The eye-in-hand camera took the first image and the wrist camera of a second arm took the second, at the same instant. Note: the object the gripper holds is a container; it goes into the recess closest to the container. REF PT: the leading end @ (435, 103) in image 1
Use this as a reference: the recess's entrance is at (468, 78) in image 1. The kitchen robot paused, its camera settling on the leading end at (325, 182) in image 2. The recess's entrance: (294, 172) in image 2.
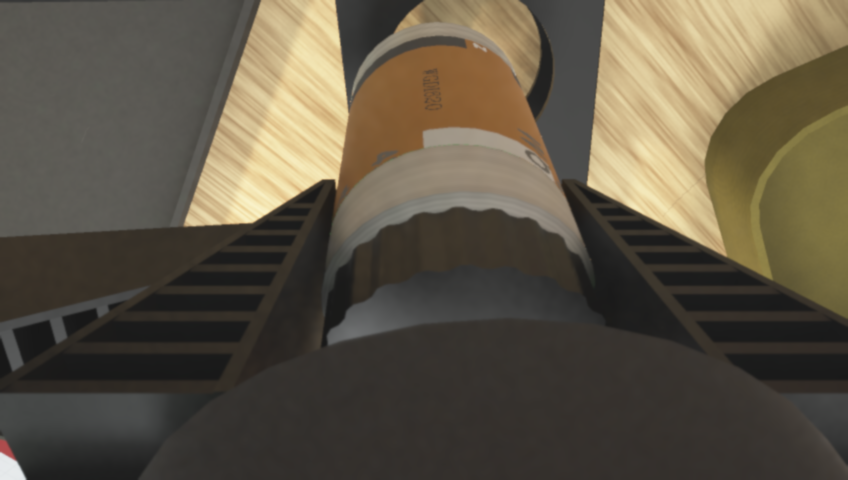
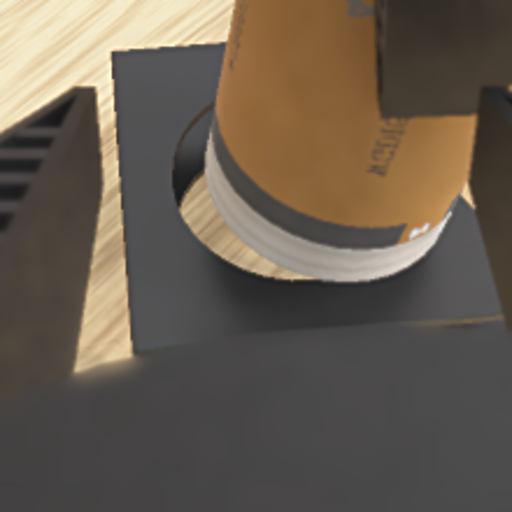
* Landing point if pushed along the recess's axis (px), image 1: (434, 92)
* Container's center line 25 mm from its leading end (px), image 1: (440, 152)

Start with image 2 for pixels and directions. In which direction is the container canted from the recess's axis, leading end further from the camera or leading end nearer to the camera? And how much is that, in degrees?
3° nearer

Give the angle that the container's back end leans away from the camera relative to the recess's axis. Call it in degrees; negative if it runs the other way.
3
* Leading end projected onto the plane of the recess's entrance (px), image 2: (320, 211)
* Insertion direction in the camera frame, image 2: [-0.02, 0.58, 0.81]

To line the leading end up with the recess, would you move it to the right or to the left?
Left

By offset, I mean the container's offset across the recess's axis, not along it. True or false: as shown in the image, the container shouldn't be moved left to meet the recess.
False
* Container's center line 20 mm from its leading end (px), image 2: (352, 106)
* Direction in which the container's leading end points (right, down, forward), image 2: [-0.14, 0.61, 0.78]

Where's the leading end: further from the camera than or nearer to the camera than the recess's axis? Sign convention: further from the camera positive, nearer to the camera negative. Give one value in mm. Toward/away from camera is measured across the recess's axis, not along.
-8

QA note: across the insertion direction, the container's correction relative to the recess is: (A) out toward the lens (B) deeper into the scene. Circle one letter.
B

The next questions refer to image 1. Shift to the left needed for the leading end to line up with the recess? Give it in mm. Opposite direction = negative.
-10
